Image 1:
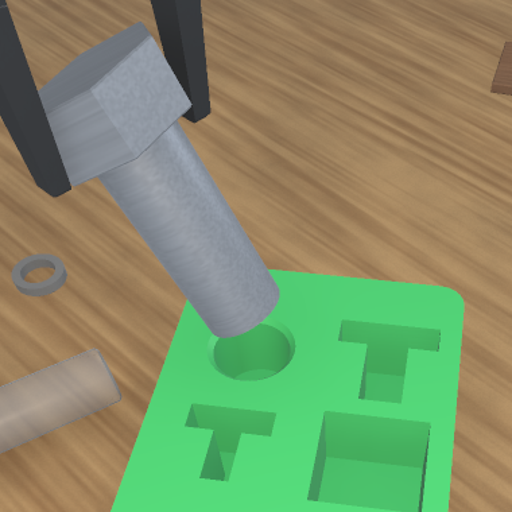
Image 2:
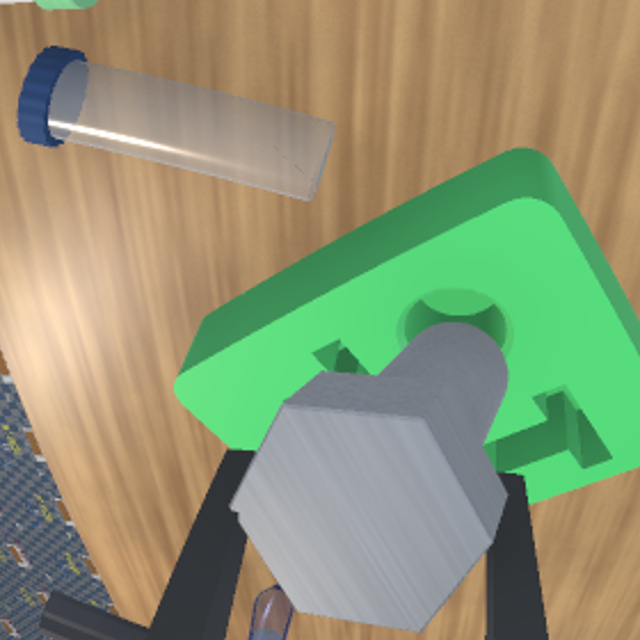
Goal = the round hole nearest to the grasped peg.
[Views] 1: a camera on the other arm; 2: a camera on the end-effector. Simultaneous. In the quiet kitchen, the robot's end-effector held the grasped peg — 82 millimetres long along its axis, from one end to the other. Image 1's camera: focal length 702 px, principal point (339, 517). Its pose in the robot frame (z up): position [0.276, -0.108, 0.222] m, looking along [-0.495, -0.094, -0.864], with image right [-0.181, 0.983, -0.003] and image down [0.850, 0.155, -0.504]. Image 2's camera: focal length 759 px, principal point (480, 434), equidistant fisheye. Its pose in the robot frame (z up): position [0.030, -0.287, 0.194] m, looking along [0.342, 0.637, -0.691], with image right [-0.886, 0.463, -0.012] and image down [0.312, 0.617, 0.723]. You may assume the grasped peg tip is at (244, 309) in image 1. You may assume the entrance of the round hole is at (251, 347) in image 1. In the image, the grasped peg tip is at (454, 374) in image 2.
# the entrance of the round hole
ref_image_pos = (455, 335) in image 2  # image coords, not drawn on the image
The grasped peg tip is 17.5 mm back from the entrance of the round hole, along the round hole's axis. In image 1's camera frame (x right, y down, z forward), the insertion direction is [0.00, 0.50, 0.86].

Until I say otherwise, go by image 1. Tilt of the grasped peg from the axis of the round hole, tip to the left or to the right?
Right
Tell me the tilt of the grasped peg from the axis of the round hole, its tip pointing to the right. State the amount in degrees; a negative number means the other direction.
+23
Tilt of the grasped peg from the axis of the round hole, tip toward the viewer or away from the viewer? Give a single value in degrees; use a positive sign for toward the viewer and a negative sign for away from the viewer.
+12
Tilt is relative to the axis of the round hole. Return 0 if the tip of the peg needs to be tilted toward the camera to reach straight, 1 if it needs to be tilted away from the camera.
1
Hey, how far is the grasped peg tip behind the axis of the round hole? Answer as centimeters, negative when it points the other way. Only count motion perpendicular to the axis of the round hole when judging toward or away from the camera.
+0.11
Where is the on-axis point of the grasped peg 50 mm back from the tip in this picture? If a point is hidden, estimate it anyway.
(157, 179)
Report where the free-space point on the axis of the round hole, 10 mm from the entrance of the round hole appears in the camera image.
(248, 327)
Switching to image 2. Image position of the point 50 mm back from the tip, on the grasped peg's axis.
(404, 449)
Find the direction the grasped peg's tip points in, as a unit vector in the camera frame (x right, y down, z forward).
[0.17, -0.37, 0.91]
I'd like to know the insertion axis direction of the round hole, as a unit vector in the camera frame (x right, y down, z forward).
[0.01, -0.72, 0.69]
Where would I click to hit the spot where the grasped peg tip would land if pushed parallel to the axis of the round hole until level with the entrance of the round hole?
(457, 332)
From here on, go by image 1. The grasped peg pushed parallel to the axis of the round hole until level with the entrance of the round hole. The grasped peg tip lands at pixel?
(250, 345)
